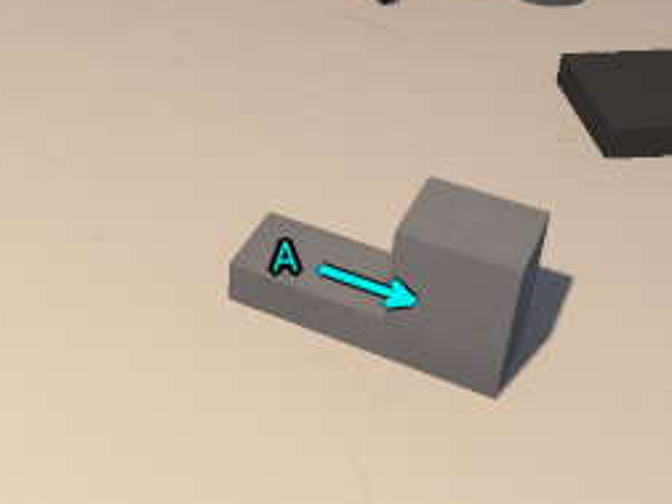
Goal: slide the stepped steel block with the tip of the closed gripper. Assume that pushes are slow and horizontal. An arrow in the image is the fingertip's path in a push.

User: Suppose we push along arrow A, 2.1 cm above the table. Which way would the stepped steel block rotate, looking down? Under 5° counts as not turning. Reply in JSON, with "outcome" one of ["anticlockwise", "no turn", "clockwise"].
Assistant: {"outcome": "anticlockwise"}
